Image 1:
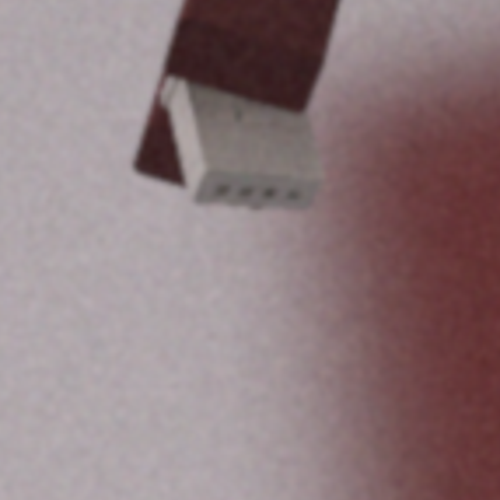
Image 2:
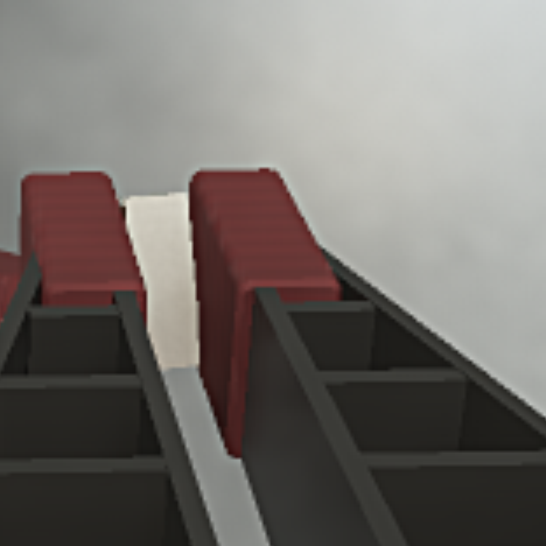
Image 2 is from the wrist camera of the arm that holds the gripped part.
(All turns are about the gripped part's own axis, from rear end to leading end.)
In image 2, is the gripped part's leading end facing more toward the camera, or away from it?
away
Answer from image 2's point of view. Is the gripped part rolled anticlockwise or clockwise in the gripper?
anticlockwise
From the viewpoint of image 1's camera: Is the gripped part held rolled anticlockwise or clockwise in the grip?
clockwise
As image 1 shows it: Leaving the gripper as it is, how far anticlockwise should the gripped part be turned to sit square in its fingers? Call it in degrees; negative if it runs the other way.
+4
